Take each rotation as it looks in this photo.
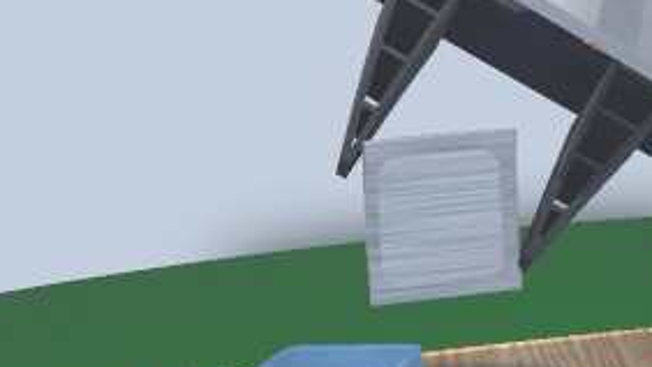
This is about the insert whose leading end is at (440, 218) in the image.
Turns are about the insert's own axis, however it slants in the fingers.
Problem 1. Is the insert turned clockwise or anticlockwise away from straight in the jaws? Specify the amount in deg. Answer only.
31° anticlockwise
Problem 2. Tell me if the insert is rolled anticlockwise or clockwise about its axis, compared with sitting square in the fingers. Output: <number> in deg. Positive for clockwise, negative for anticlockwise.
-31
